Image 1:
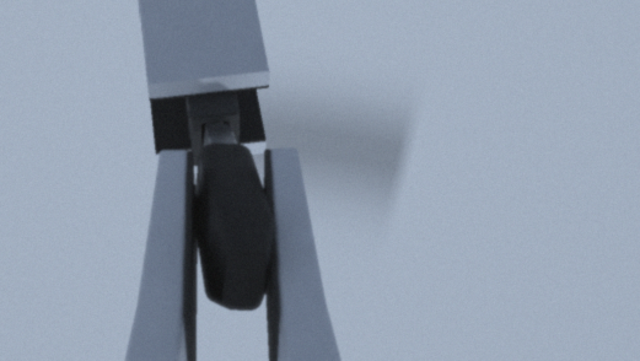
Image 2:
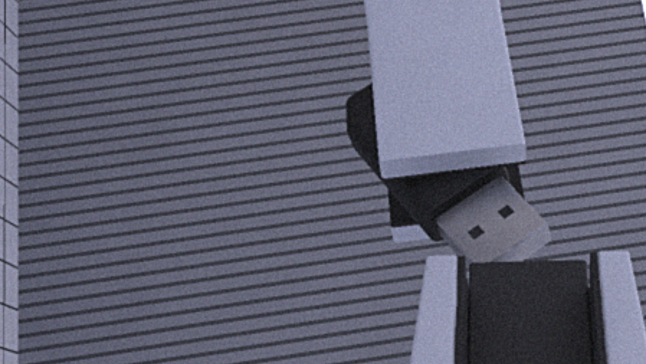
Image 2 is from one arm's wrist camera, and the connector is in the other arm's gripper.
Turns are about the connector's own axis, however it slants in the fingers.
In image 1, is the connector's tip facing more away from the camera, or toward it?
Away
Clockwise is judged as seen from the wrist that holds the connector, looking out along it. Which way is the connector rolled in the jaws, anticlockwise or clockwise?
Clockwise
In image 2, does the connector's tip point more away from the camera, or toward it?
Toward
